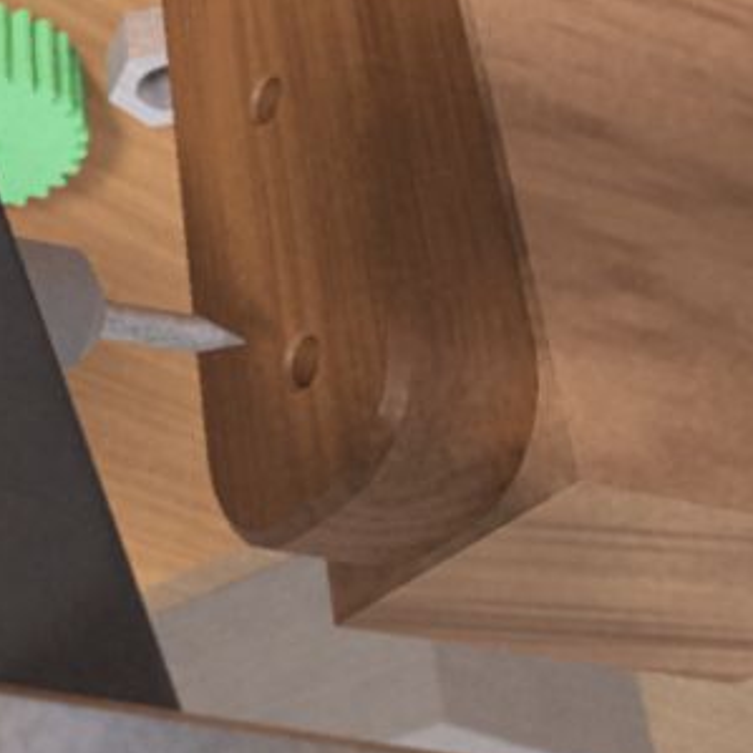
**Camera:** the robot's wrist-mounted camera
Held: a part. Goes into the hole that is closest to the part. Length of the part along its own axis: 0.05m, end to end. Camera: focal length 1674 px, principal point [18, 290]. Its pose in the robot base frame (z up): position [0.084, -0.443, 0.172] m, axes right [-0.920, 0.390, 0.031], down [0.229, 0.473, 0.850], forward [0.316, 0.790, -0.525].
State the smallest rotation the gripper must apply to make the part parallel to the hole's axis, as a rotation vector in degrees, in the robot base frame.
[3, 3, 2]

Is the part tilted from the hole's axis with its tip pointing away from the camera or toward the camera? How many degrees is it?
Away, 4°

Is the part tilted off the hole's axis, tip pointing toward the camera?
No

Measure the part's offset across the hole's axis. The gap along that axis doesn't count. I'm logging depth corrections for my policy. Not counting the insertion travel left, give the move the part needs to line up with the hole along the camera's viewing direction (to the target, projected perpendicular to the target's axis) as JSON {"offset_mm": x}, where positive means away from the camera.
{"offset_mm": 3.8}

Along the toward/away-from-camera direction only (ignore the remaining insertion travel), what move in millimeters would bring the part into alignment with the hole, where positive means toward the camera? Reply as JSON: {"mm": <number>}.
{"mm": -3.8}

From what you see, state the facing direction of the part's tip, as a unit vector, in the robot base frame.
[-0.64, 0.76, -0.07]

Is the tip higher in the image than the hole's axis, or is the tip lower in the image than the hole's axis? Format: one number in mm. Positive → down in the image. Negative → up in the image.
-0.5

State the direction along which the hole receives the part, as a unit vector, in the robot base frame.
[-0.67, 0.74, 0.00]

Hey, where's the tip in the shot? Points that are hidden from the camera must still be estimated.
[242, 341]

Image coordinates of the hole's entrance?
[301, 360]

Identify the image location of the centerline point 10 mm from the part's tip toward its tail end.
[120, 321]

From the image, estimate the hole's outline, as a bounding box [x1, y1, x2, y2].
[286, 334, 316, 387]

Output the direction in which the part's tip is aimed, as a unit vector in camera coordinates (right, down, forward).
[0.89, 0.15, 0.44]

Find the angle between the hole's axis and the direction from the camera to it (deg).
58°

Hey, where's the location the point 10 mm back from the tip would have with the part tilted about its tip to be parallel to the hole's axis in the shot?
[117, 314]

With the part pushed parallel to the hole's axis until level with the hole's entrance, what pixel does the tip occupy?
[329, 360]

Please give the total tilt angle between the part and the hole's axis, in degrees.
5°
